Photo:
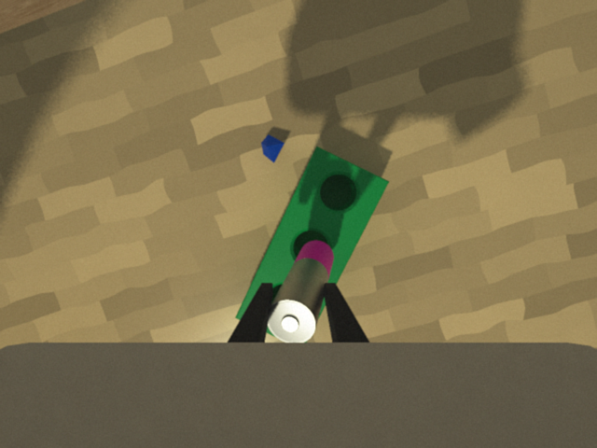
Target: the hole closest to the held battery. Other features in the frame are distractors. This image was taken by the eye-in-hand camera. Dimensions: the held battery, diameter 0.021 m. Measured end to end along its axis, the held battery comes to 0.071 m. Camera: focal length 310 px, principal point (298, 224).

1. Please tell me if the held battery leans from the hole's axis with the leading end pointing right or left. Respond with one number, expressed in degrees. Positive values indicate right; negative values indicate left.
9.7
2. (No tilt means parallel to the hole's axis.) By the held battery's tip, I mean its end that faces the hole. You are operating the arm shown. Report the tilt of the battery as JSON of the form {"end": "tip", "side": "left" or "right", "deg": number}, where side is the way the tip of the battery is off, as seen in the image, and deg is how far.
{"end": "tip", "side": "right", "deg": 9.7}
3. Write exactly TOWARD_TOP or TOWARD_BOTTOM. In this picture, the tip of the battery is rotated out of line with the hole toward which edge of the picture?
TOWARD_TOP
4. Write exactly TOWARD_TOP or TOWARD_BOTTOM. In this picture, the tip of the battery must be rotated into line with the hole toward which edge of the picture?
TOWARD_BOTTOM
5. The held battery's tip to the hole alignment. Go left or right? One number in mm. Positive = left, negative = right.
4
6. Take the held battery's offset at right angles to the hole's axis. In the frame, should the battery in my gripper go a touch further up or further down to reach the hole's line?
up
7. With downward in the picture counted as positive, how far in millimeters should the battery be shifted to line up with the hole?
-2 mm
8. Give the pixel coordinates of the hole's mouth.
(310, 248)
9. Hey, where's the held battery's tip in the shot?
(316, 256)
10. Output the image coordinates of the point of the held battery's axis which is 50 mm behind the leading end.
(300, 297)
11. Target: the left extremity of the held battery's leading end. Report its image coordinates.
(300, 254)
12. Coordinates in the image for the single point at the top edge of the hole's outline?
(310, 230)
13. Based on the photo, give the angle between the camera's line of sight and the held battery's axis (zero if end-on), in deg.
24.7°
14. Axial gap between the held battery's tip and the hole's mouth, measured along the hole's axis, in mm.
Unclear when looking along the axis: probably 2 to 24 mm. A look from the side would settle it.
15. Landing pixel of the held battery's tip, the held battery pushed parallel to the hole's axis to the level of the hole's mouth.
(316, 251)
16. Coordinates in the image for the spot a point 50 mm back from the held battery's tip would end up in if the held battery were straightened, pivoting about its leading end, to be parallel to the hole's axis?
(318, 280)
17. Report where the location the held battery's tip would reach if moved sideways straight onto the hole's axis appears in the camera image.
(310, 252)
